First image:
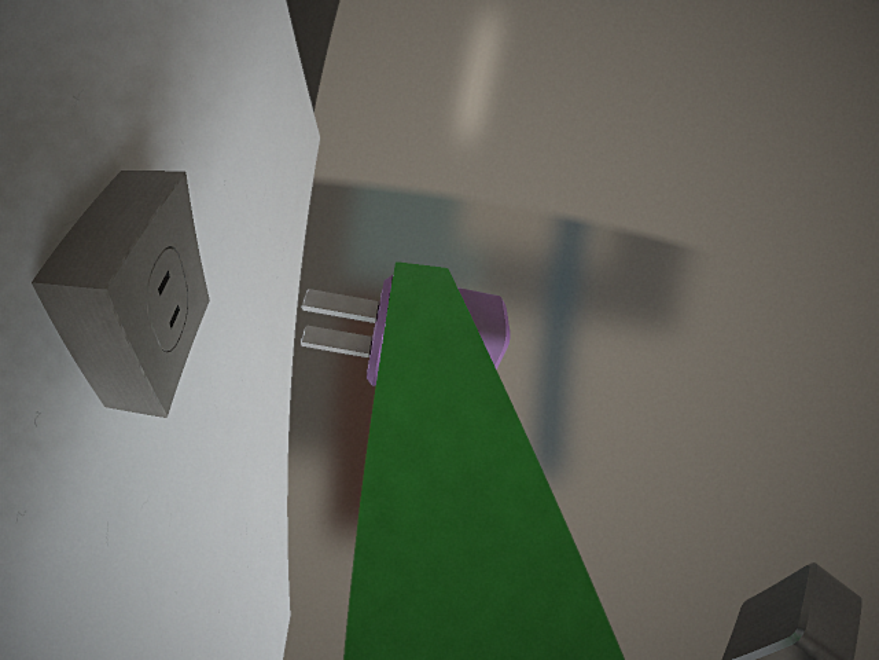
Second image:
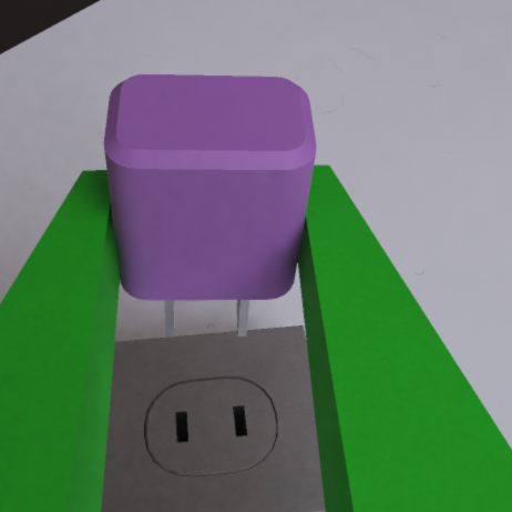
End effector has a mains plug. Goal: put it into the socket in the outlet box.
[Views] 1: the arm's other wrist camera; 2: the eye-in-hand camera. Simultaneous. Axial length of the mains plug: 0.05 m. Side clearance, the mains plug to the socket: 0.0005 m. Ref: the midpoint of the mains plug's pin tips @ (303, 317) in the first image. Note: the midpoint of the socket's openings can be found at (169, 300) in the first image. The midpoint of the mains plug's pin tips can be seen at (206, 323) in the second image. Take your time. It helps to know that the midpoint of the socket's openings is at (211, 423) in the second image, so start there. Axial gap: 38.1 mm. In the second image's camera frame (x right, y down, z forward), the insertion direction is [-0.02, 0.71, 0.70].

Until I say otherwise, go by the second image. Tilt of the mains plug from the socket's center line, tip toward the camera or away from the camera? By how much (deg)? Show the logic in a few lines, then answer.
If it were straight, the mains plug would be seen about 37° from end-on
It's seen about 33° from end-on
Its rear end leans 37 - 33 = 4° toward the camera, so its tip points away from the camera
=> Away, 4 degrees
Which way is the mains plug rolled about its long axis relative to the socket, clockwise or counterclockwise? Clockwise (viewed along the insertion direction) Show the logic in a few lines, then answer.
Across its tip, its midline runs from (166, 323) to (245, 322)
Matched to the socket, that would run from (166, 325) to (245, 320)
So it's rolled about 4° clockwise
=> Clockwise
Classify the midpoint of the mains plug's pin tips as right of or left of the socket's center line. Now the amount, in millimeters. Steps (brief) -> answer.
Tip at (206, 323), socket at (211, 423)
Gap along the axis ≈ 38.1 mm
Pushed straight in, it lands at (211, 429)
Its miss has a component of 0.2 px right
Scale that way ≈ 4.61 px/mm
Offset = 0.2 / 4.61 = 0.0 mm
=> 0.0 mm
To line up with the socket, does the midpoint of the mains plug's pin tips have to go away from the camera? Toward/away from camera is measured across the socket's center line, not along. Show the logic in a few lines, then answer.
The second image: tip at (206, 323), socket at (211, 423)
The first image: tip at (303, 317), socket at (169, 300)
Let g be the gap along the axis, d the offset away from the second image's camera, and s the offset to the right in the second image
s ≈ 0.0 mm
In the second image it looks 17.5 mm out along the axis: 0.49 g + 0.87 d = 17.5
In the first image it looks 34.2 mm out along the axis: 0.91 g + 0.29 d + 0.3 s = 34.2
Solving: g = 38.0 mm, d = -1.3 mm
=> Yes
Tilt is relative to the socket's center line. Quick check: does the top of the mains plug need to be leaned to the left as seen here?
Yes.
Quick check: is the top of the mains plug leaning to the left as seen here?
No.
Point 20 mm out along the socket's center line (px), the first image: (237, 307)
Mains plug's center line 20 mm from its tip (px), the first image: (380, 331)
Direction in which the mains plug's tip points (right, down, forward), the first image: [-0.97, -0.17, -0.16]
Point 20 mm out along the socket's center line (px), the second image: (208, 372)
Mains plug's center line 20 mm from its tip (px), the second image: (207, 253)
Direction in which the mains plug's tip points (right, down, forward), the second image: [-0.06, 0.67, 0.74]
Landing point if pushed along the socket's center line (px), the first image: (167, 303)
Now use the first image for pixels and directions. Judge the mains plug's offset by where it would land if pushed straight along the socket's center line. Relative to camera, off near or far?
Near
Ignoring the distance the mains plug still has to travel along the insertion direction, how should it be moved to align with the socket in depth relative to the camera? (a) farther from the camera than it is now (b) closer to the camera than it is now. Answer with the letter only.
a
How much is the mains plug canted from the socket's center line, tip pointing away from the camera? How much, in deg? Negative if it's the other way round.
1
